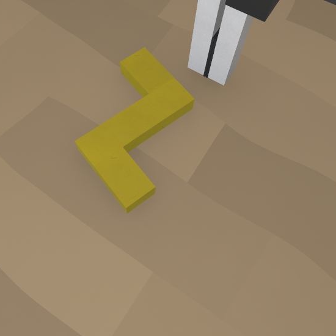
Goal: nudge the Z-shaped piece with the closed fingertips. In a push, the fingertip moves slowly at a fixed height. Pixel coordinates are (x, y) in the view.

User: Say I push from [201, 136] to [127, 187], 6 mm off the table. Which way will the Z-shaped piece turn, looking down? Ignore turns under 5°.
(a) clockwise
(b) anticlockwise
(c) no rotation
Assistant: a
